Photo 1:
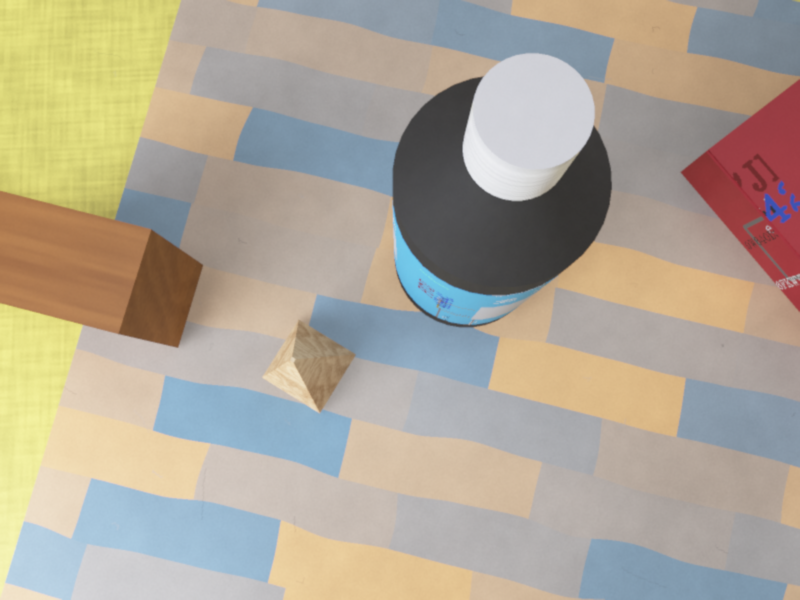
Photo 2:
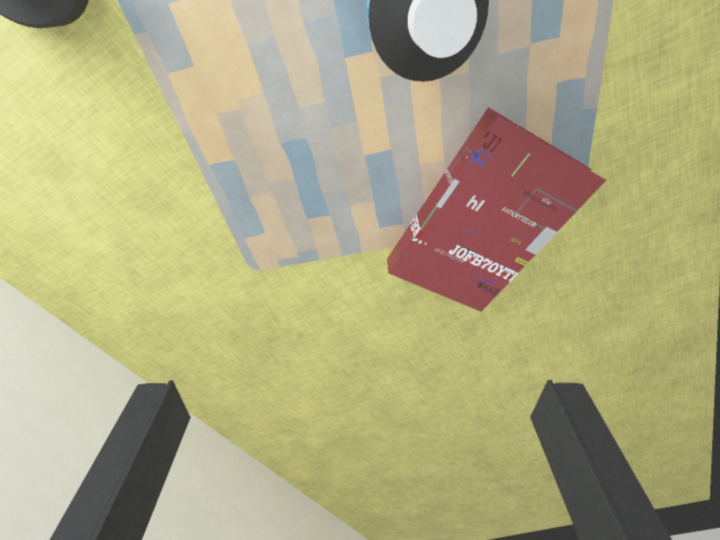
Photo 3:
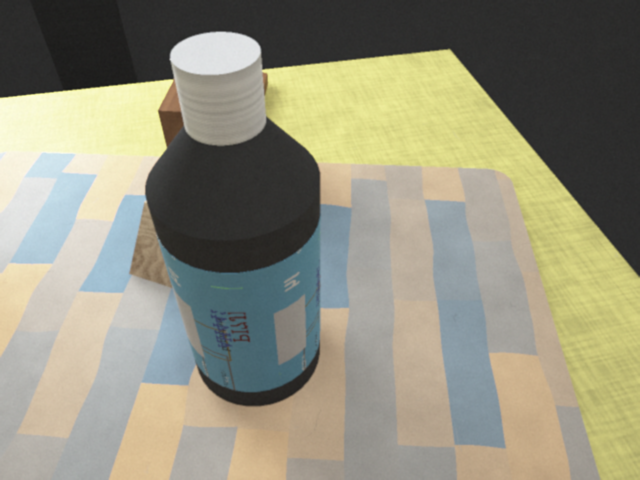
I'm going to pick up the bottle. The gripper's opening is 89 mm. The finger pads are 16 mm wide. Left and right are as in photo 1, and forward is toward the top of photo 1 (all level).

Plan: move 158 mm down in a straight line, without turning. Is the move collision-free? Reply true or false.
true
